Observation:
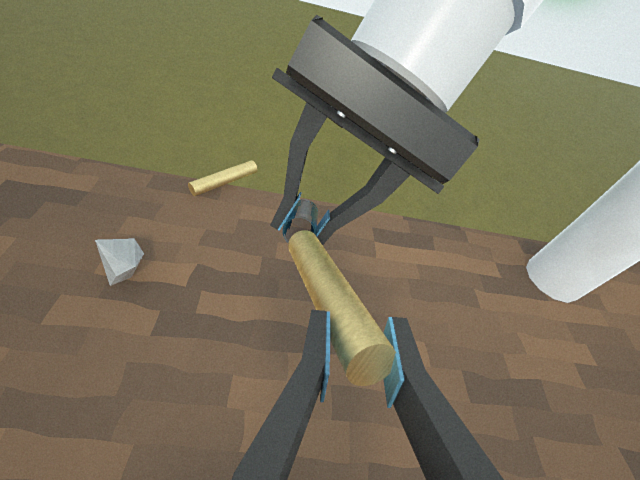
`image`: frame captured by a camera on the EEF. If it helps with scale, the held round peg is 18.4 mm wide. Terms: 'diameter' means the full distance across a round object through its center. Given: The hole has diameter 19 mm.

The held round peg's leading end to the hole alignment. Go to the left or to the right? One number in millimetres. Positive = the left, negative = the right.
4.1

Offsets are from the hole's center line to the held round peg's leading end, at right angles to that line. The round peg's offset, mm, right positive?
4.1 mm

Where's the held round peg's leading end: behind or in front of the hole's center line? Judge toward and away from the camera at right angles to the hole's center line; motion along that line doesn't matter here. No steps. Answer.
behind

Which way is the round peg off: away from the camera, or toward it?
away

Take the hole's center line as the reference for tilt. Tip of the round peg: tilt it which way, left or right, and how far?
18° to the right
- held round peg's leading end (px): [303, 244]
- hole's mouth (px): [299, 232]
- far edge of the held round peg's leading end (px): [300, 257]
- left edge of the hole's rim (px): [284, 228]
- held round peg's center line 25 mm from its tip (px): [314, 264]
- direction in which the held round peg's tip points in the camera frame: [-0.29, -0.41, 0.87]
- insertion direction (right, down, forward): [0.03, -0.38, 0.92]
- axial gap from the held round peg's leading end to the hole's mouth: 12.6 mm
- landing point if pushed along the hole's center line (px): [304, 236]
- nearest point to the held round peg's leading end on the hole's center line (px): [297, 239]
